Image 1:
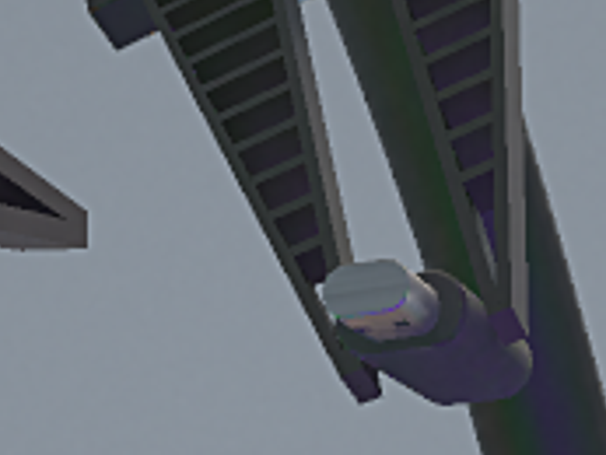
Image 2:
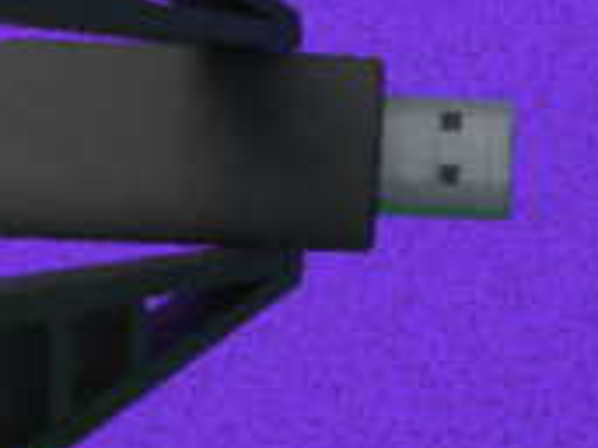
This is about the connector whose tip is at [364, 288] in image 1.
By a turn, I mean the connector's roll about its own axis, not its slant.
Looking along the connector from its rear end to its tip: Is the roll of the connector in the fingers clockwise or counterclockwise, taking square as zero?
Counterclockwise
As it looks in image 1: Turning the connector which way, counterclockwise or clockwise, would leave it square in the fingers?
Counterclockwise
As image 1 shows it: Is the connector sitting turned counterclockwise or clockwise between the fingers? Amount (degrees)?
16° clockwise
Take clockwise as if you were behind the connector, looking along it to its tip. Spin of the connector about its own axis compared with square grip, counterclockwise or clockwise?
Counterclockwise
